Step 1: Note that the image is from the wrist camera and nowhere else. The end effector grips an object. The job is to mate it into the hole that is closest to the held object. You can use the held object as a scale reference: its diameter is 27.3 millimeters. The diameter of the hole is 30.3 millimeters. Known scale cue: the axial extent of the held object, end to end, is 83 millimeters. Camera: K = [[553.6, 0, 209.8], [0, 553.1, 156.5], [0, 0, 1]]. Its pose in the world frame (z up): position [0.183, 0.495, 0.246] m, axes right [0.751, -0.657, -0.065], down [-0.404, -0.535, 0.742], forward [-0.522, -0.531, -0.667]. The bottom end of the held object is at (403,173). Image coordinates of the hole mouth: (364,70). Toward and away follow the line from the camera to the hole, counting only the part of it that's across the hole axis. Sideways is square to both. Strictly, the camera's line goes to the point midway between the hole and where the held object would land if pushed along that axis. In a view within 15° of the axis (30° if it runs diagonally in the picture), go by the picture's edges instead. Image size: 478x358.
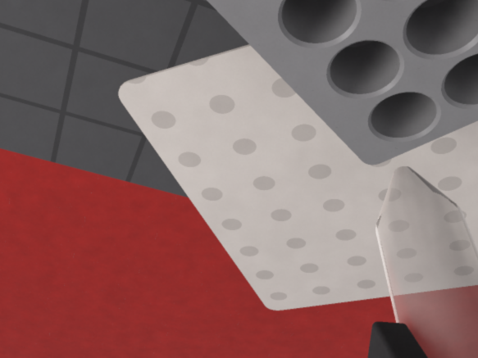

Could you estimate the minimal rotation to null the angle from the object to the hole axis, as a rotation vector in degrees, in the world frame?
[4, -5, 0]
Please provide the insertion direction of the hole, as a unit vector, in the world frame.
[0.00, 0.00, -1.00]
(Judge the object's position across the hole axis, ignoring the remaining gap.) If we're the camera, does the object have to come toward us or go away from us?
away from us
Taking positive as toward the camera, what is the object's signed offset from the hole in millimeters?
+5 mm
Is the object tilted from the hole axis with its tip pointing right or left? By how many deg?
Left, 3°
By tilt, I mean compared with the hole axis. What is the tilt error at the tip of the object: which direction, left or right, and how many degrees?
Left, 3°
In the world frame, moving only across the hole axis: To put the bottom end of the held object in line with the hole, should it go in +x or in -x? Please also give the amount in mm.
-x, 8 mm
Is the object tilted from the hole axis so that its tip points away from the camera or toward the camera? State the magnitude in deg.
Away, 6°
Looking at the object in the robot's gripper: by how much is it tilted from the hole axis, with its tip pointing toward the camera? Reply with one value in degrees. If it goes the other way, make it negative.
-6
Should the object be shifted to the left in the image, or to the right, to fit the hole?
It should be shifted to the left.
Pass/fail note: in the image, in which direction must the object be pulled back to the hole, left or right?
Left
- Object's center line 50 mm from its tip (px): (439,291)
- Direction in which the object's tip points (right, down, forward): [0.05, -0.66, 0.75]
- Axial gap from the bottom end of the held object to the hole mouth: 65 mm
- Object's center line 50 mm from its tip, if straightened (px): (431,301)
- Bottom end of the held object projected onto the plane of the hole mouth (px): (377,59)
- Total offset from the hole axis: 8 mm
